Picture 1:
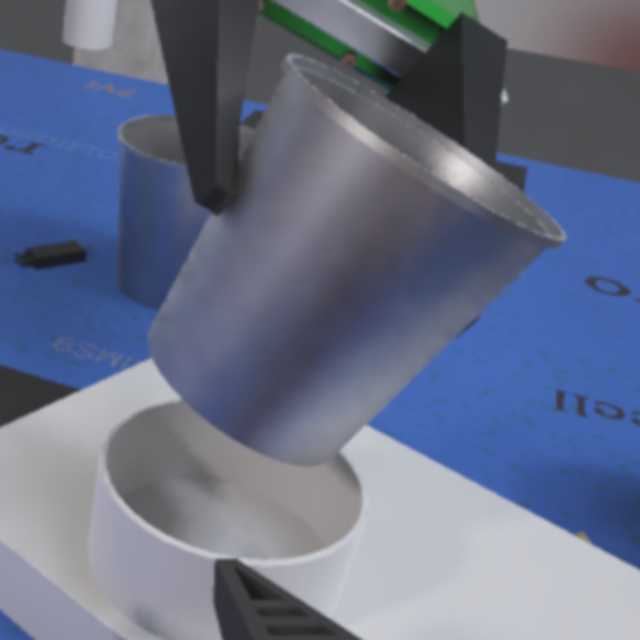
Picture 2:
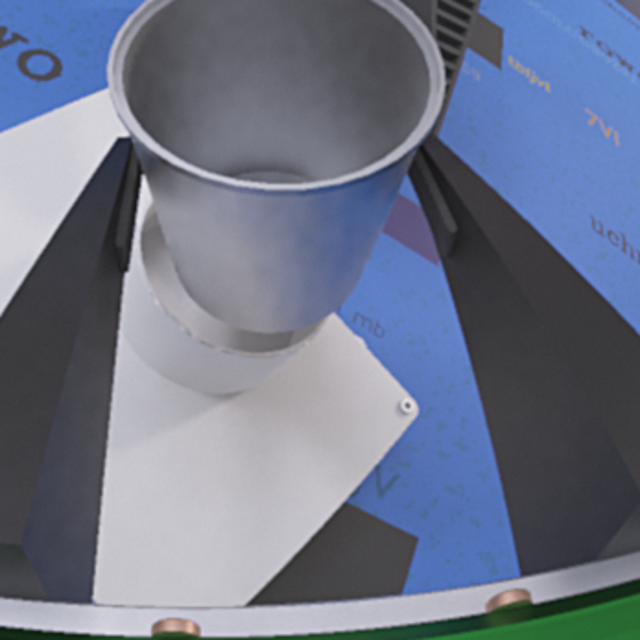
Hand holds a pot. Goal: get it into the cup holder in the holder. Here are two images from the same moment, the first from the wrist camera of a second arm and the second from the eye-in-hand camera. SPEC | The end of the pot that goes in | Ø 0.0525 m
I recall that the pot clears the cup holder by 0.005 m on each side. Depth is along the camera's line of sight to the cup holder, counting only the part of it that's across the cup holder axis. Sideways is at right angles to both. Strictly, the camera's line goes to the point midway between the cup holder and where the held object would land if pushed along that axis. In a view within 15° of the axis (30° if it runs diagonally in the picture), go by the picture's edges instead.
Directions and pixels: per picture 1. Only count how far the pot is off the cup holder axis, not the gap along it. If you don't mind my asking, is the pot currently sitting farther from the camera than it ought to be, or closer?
farther

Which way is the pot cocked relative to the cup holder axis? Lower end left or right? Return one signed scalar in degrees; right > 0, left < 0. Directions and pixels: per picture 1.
-22

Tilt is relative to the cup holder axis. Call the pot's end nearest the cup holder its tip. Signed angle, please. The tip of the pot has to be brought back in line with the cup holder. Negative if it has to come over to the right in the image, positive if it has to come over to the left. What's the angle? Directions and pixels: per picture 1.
-22°

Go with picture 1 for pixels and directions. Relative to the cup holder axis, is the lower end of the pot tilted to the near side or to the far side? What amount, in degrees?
7° to the near side

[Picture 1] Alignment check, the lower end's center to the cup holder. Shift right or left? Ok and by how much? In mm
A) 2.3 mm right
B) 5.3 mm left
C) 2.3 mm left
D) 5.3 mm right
A

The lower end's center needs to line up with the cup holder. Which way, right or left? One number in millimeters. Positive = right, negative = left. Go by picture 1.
2.3
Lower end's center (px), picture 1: [242, 388]
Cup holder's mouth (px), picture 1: [233, 471]
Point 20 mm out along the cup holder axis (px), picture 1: [249, 403]
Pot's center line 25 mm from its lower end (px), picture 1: [303, 306]
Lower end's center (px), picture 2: [269, 245]
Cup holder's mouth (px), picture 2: [240, 256]
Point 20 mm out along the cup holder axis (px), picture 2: [268, 219]
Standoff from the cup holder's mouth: 18.9 mm
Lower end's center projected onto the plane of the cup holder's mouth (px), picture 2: [242, 279]
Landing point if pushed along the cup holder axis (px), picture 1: [227, 452]
